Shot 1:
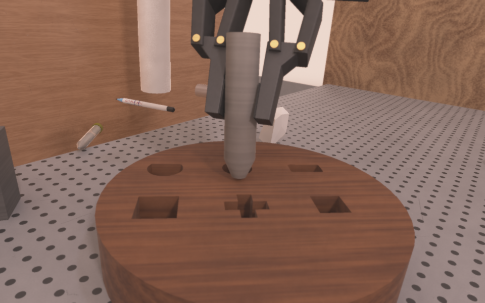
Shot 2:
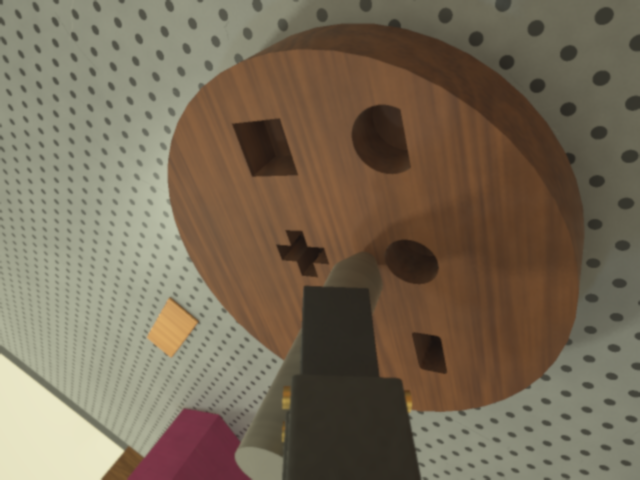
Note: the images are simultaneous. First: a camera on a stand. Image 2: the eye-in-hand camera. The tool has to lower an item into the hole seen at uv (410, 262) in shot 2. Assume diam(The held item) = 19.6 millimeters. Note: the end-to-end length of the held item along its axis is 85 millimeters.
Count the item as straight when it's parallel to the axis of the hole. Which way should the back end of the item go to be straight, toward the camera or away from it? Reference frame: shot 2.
Away from the camera, by 4.4°.
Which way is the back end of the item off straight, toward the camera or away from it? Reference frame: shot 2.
Toward the camera, by 4.4°.
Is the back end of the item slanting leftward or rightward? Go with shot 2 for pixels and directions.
It slants rightward.
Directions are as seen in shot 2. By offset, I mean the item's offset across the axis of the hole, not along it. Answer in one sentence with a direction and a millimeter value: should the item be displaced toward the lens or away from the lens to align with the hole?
It should be displaced 9.0 mm toward the lens.
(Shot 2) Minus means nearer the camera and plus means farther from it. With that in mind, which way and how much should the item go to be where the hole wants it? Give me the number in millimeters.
-9.0 mm
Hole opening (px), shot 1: (237, 168)
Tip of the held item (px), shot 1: (238, 176)
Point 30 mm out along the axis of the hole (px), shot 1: (239, 126)
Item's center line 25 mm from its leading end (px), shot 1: (240, 137)
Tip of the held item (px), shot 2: (365, 261)
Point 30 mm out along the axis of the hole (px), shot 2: (381, 318)
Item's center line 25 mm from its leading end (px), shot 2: (345, 305)
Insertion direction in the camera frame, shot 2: [0.45, -0.57, 0.69]
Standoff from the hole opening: 2.5 mm
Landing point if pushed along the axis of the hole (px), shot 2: (367, 257)
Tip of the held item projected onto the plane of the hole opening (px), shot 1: (238, 179)
